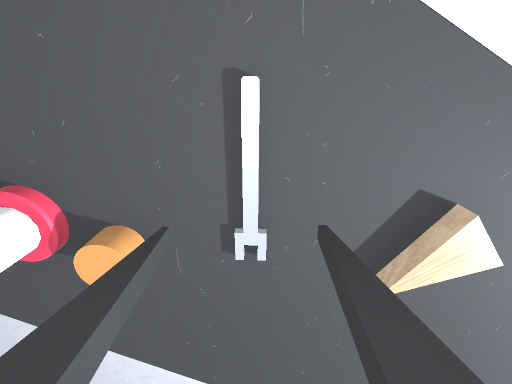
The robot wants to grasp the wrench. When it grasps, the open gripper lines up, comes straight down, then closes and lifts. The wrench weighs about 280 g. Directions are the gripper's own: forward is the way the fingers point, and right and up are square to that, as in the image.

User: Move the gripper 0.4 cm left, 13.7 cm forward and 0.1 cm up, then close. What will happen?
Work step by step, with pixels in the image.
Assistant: Open fingertips: [215, 158] and [285, 157]
Their height above the table: 0.5 cm
Way in: clear.
The fingers overlap it by 0.5 cm from their tips.
Width at the pads: 1.6 cm
Once gripped, the pads press on it head-on.
Weight: about 280 g
Center of mass: [250, 188], 3.3 cm horizontally from the middle of where it's gripped
The pads can hold that.
Answer: It's held firmly, and lifts cleanly.

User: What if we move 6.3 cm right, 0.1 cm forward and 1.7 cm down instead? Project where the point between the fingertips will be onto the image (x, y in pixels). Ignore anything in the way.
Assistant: [372, 258]

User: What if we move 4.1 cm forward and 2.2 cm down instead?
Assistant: [250, 226]
